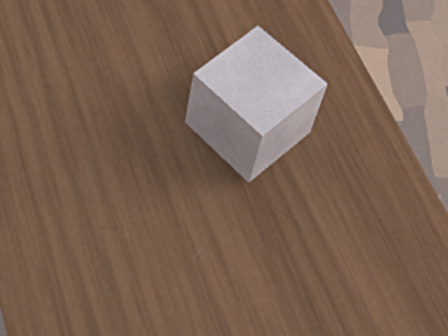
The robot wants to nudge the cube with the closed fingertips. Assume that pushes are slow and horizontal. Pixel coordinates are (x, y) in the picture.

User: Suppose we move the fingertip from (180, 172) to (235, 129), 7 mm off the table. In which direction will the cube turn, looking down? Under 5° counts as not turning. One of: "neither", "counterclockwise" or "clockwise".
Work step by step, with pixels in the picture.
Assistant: In the picture, it goes mostly right.
The center of mass is at (253, 103). Projected to the push's height, it's at (248, 120).
The push's line passes through the center of mass.
Pushing right, through the center of mass, slides it with almost no turn.
Answer: neither
